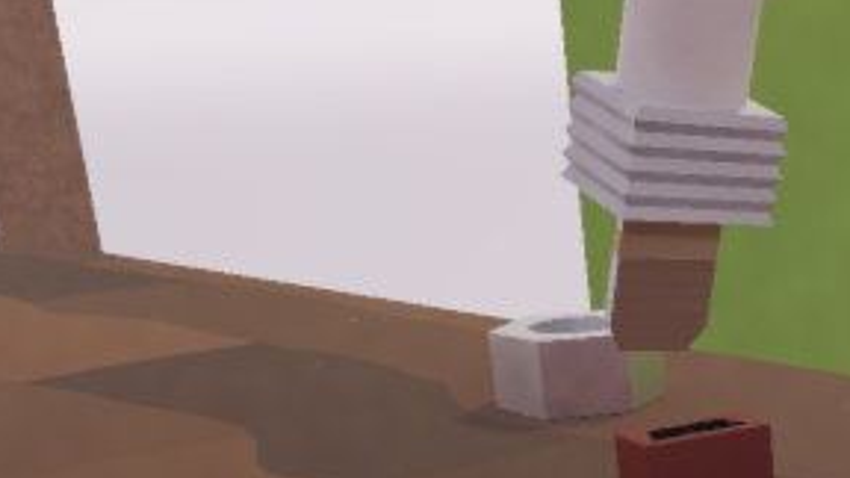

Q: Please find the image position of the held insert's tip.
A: (646, 346)
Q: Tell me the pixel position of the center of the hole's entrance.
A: (692, 428)
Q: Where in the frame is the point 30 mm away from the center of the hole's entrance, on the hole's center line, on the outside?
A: (670, 166)
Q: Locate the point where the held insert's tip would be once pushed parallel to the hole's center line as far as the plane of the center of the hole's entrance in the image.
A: (654, 429)
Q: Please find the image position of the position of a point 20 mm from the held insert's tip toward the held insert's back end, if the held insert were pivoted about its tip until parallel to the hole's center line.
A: (630, 169)
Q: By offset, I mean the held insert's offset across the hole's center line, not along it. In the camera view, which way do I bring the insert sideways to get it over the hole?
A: To the right
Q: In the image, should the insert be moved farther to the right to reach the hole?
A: Yes
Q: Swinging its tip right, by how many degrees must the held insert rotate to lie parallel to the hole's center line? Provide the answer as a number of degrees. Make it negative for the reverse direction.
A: 12.4
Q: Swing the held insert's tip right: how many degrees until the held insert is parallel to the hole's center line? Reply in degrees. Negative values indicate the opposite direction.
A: 12.4
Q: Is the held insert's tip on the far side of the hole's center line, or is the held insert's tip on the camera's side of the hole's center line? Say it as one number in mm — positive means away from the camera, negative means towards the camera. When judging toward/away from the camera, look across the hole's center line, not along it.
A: 1.0
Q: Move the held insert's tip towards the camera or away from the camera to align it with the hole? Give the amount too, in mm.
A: 1.0 mm towards
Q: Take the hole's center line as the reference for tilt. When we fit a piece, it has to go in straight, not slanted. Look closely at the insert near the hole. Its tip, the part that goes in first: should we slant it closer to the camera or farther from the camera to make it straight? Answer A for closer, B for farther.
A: A
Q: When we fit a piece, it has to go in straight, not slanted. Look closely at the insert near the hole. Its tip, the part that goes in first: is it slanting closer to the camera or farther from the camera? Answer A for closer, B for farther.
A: B
